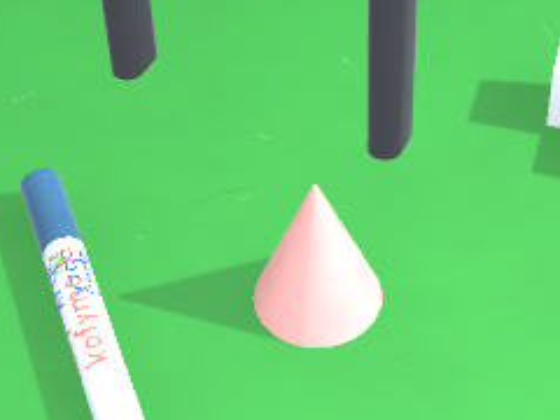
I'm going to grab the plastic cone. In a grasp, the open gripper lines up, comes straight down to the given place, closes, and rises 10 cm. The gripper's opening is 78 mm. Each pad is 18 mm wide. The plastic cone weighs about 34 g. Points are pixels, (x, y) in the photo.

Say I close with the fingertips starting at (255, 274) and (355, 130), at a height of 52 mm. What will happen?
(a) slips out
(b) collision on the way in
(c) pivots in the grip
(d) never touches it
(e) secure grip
e
